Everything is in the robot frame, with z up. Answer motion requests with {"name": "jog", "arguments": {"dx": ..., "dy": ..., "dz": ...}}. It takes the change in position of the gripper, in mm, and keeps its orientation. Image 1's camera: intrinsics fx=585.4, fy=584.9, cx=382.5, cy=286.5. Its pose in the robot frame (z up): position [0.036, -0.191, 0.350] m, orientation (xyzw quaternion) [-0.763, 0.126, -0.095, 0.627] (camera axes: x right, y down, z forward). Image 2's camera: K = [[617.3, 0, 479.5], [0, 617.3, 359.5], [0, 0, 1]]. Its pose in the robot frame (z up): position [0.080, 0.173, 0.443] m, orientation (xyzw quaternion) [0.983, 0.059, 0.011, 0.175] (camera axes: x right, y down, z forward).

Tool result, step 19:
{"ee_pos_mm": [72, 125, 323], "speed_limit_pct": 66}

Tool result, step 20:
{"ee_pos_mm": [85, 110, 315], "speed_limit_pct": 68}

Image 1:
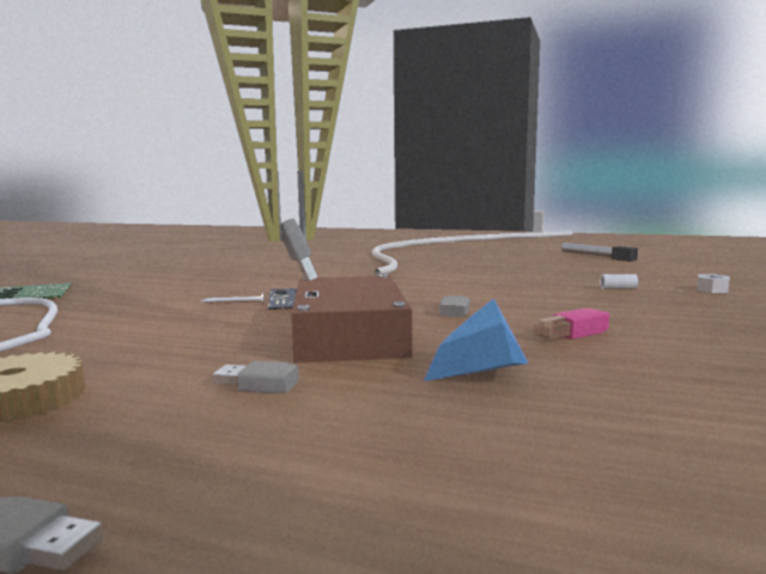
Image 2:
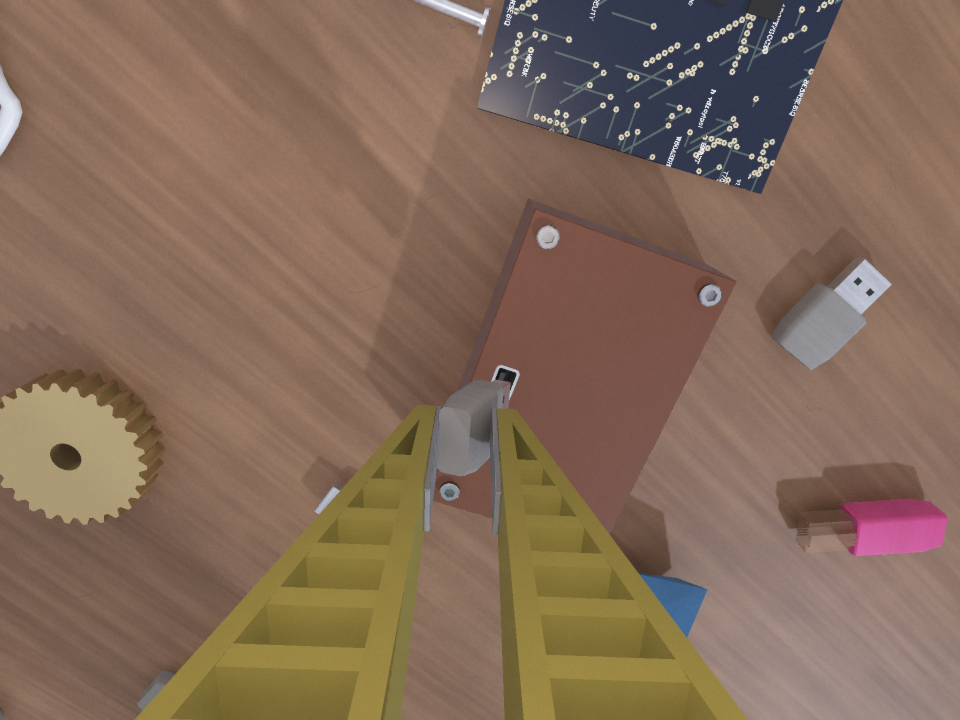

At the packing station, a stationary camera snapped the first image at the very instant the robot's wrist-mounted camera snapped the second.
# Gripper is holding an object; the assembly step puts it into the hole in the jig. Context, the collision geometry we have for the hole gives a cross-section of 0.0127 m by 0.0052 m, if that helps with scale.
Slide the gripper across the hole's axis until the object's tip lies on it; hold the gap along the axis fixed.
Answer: {"name": "jog", "arguments": {"dx": 0, "dy": 0, "dz": 0}}

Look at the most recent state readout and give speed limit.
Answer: 68%

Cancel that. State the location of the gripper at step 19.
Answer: [72, 125, 323]
